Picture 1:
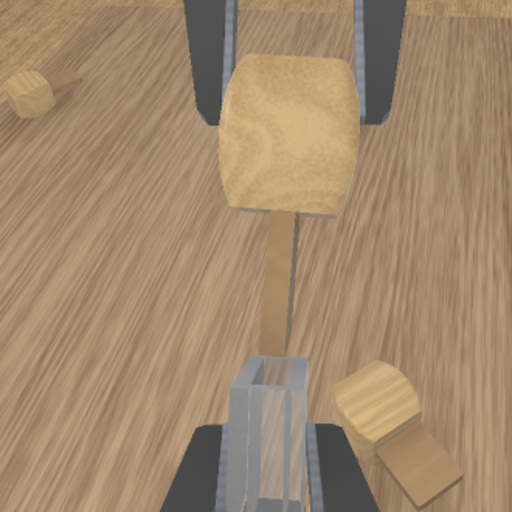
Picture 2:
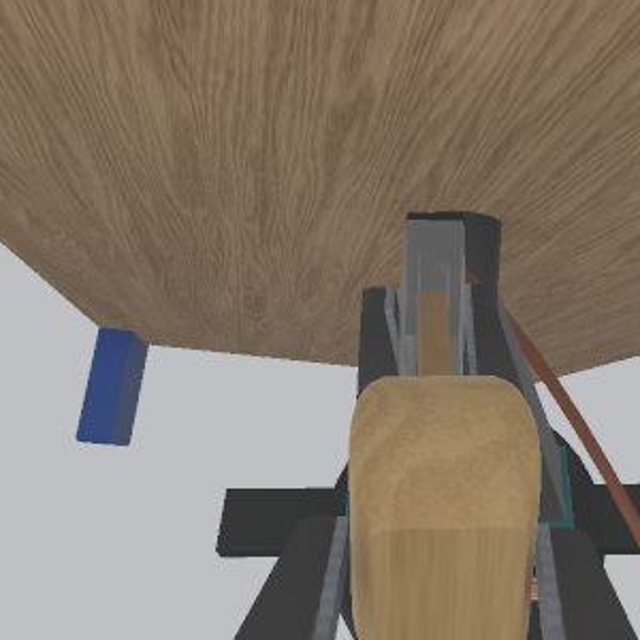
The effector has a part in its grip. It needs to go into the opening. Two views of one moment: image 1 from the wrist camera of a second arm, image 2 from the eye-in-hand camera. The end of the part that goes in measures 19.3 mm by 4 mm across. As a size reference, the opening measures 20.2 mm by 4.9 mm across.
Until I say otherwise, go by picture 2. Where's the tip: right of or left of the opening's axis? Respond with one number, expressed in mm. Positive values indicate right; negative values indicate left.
-0.2
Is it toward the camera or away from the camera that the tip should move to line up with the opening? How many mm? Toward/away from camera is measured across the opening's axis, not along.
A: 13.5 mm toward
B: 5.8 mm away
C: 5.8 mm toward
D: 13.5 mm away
B
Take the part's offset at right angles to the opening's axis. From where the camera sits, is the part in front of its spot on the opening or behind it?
in front
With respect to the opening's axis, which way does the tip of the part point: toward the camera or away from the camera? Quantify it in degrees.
0°
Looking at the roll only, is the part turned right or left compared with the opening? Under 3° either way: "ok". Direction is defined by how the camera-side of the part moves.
ok
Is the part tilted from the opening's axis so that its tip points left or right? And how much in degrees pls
left, 3°
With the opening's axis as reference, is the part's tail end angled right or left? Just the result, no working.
right
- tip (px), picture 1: (275, 346)
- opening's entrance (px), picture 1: (273, 370)
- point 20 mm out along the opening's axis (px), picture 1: (277, 240)
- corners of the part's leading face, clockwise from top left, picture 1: (269, 337), (290, 339), (283, 357), (258, 354)
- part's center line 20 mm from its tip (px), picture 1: (285, 224)
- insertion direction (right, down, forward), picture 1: [-0.03, 0.99, -0.14]
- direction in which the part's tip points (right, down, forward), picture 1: [-0.08, 0.99, -0.14]
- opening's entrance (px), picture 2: (431, 360)
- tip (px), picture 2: (430, 340)
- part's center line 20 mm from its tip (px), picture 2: (436, 431)
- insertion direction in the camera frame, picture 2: [0.01, -0.39, 0.92]
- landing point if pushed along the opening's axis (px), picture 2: (431, 329)
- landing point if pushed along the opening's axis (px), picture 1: (275, 363)
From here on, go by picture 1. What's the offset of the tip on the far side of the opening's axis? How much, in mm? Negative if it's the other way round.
5.8
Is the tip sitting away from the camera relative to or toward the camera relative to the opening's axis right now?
away
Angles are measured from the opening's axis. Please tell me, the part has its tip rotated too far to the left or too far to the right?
Too far to the left.
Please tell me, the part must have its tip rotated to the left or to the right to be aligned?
To the right.
